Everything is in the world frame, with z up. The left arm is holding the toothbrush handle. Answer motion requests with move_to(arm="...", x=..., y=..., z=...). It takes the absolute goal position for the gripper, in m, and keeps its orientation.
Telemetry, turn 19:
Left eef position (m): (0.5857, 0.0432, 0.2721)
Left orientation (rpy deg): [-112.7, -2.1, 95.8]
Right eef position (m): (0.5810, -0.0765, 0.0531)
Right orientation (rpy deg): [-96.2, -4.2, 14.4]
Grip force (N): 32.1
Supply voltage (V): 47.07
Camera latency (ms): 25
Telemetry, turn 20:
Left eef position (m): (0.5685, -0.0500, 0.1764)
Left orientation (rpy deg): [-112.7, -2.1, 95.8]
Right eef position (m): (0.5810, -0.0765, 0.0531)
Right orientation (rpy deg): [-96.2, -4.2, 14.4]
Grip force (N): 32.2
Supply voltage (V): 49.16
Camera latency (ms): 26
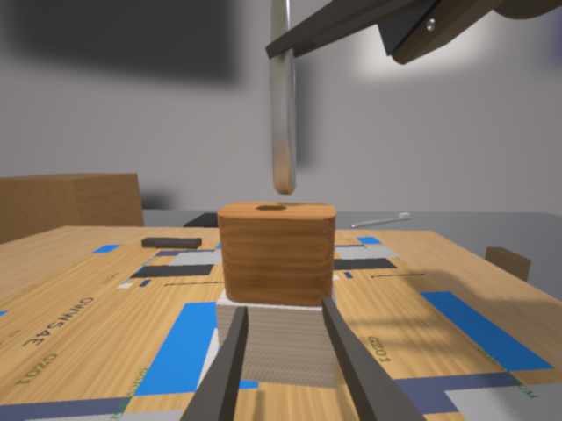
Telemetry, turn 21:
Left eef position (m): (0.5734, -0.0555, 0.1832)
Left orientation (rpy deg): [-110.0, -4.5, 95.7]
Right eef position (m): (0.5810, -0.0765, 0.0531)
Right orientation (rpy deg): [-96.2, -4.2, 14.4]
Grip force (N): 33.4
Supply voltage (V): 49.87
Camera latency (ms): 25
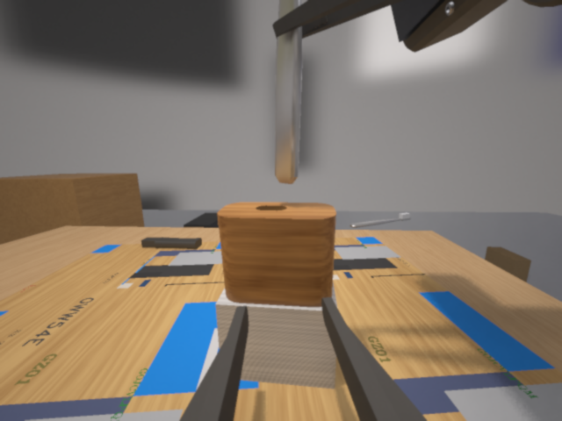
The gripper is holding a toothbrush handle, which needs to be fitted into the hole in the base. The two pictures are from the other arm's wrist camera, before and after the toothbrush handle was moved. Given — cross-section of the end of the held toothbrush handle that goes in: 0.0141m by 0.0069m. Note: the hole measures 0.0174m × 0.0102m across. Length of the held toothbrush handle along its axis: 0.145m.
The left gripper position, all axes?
(0.5734, -0.0555, 0.1832)
